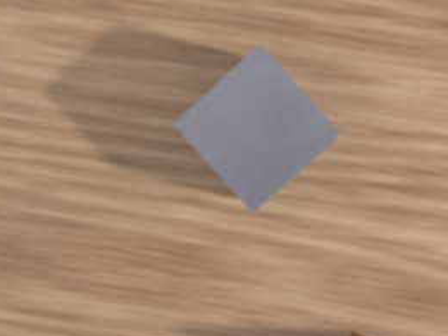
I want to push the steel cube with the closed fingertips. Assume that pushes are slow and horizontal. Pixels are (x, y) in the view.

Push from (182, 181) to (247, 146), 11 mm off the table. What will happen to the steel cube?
It slides along with almost no turn.
